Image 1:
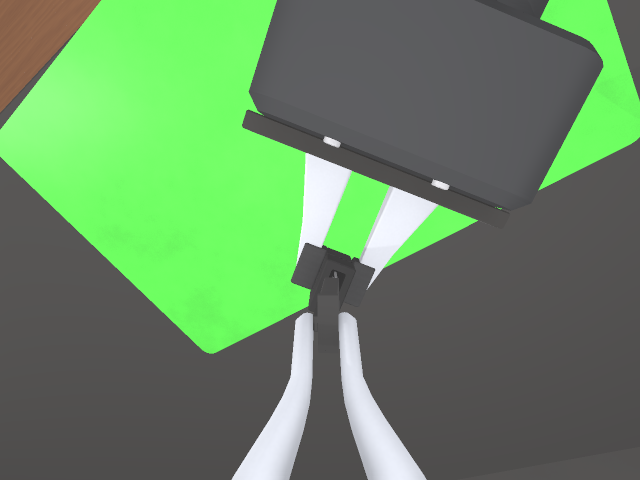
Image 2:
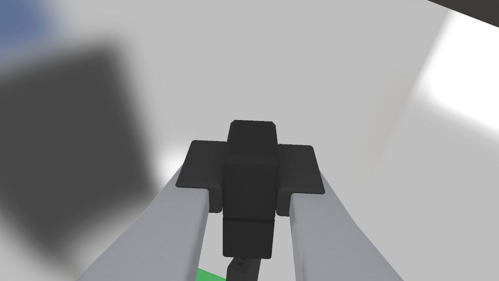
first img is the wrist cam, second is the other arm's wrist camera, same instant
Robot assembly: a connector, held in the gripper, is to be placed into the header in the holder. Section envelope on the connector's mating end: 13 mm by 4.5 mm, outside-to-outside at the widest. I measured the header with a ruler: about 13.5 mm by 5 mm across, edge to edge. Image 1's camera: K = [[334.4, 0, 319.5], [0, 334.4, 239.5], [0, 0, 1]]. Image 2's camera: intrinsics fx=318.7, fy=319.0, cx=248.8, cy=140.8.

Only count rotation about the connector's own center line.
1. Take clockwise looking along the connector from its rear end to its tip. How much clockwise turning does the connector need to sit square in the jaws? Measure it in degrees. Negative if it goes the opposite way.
0
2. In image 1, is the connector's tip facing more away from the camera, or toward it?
Away
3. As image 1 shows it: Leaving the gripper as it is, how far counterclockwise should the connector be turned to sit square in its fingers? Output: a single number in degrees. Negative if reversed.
0
